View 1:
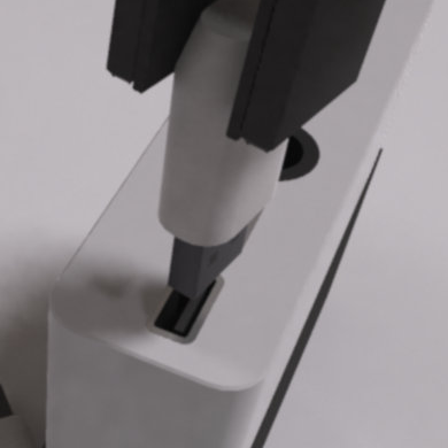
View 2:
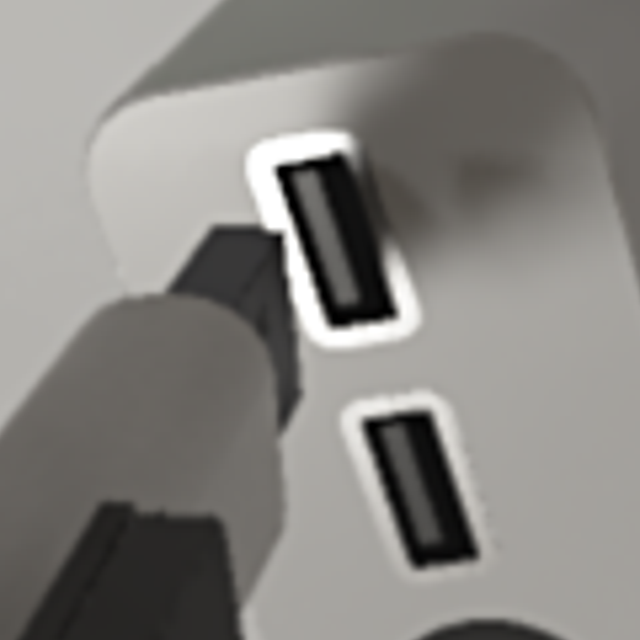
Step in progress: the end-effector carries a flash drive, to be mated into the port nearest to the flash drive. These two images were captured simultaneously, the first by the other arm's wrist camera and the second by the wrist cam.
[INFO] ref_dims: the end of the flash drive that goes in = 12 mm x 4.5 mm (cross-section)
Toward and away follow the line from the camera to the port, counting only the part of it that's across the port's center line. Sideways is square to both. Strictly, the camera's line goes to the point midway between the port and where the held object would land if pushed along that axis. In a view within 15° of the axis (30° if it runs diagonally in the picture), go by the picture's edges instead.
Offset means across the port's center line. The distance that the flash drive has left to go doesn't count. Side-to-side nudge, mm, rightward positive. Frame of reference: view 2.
1.6 mm
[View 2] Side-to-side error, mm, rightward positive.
-1.6 mm
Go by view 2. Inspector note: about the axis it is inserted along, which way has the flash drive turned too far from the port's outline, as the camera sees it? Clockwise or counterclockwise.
clockwise
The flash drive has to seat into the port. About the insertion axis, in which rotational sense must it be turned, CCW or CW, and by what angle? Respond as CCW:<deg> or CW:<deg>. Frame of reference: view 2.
CCW:13
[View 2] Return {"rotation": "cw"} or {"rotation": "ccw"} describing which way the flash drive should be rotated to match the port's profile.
{"rotation": "ccw"}
